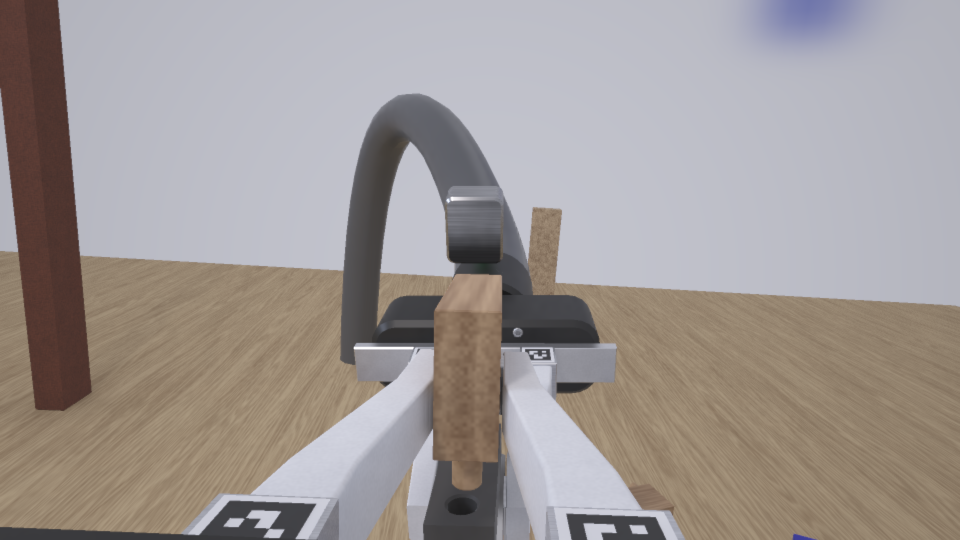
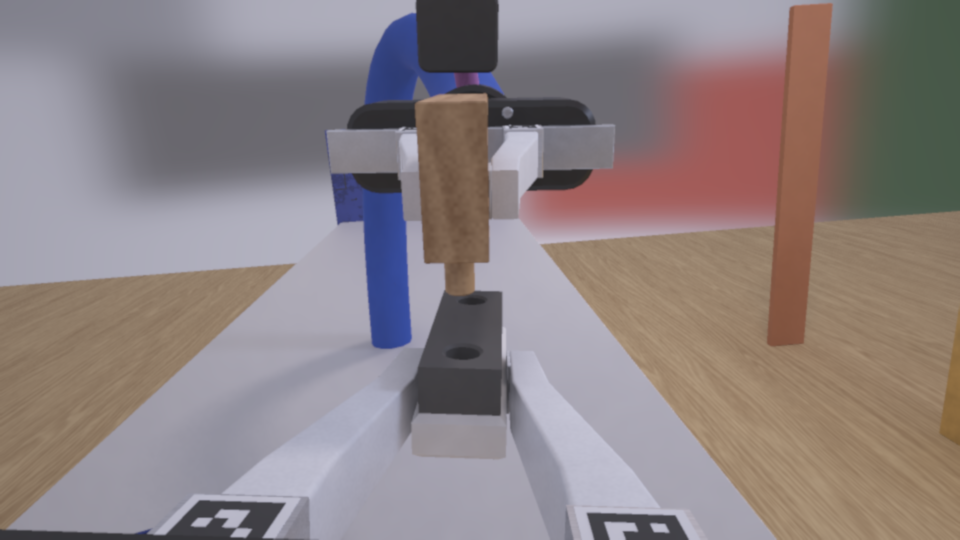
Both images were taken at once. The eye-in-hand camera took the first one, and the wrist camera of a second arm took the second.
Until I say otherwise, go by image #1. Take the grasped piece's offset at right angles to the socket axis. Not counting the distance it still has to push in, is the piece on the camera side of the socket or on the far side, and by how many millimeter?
On the camera side, 12 mm.
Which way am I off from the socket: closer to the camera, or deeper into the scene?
Closer to the camera.
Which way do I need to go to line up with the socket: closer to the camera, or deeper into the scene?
Deeper into the scene.
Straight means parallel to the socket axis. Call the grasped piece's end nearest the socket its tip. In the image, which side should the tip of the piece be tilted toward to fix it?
Right
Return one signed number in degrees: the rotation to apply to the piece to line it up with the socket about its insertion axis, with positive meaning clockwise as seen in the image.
1.6
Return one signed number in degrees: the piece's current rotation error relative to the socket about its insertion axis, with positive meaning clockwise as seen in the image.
-1.6
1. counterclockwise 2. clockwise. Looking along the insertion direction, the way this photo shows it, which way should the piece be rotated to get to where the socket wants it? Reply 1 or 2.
2
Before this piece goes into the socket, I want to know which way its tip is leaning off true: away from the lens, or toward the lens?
Toward the lens
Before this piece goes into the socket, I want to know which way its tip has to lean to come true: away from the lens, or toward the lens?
Away from the lens
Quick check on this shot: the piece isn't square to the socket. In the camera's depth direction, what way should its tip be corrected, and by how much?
Away from the camera, 3.5°
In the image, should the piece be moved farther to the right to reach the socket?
No
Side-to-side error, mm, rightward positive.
1 mm
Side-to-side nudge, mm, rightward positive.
-1 mm
